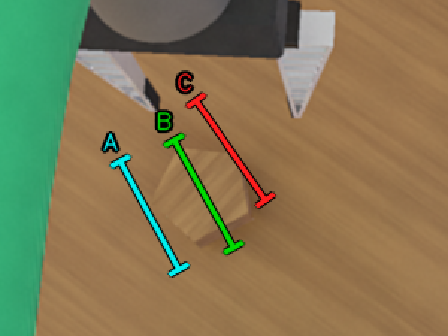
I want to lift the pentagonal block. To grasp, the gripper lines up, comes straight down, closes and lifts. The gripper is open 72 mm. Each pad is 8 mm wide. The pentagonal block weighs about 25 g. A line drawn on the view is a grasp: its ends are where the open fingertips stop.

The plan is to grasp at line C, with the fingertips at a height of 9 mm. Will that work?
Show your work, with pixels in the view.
Open fingertips: [195, 100] and [265, 200]
Way in: clear.
The fingers overlap it by 12 mm from their tips.
They only catch its edge, so the first finger pushes it aside.
Answer: No.
